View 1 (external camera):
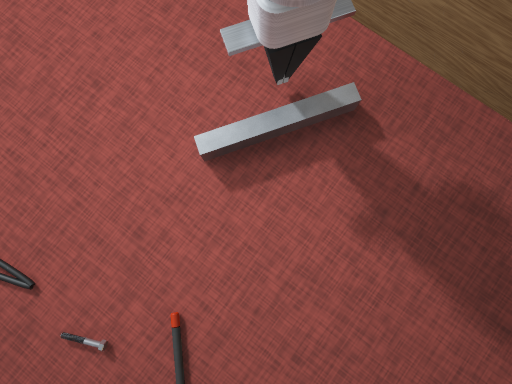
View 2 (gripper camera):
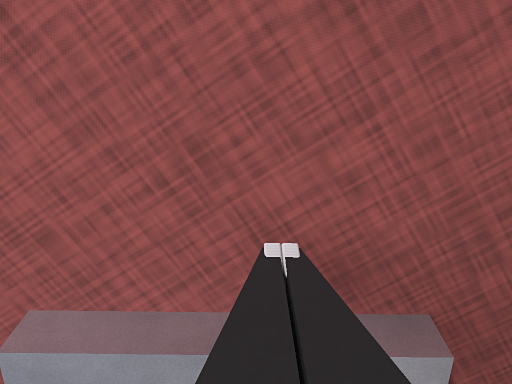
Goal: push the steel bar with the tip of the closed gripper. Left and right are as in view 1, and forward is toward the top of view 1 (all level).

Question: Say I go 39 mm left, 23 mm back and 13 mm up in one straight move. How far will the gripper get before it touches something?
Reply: All the way
